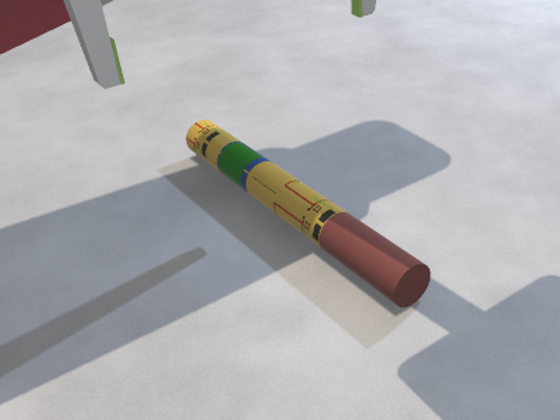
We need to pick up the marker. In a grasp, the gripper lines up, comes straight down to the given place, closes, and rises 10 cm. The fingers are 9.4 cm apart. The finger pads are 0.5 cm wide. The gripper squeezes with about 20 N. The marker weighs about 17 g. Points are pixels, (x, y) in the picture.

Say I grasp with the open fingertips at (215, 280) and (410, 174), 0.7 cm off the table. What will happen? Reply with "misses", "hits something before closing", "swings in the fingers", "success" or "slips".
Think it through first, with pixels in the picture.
Way in: clear.
The fingers overlap it by 0.9 cm from their tips.
Width at the pads: 1.5 cm
Once gripped, the pads press on it head-on.
Weight: about 17 g
Center of mass: (290, 199), 2.0 cm horizontally from the middle of where it's gripped
The pads can hold that.
Answer: success
